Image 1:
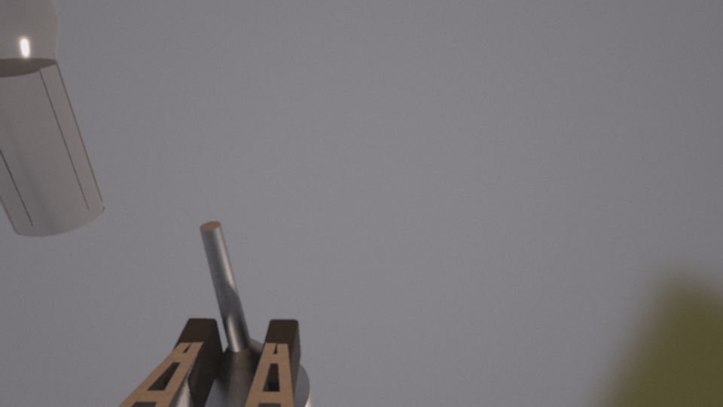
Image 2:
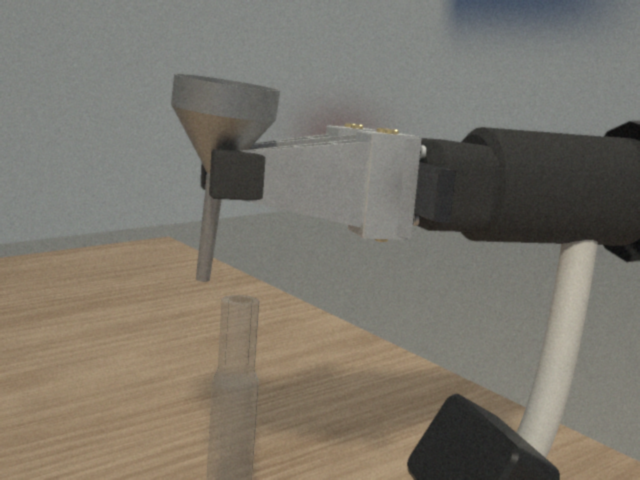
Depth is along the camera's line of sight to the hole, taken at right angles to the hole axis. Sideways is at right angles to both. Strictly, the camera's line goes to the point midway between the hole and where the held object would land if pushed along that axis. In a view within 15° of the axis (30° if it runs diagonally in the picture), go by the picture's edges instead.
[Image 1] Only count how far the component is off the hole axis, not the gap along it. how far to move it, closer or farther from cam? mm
closer, 4.8 mm

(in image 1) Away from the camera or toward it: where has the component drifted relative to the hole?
Away from it

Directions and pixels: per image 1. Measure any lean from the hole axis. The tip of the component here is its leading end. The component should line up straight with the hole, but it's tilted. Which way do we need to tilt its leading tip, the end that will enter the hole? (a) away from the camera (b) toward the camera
b

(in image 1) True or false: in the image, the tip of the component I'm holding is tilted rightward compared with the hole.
False

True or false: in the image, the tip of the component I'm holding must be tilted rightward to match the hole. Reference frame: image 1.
True

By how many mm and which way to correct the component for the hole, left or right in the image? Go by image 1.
27.3 mm left

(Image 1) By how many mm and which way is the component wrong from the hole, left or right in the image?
27.3 mm right
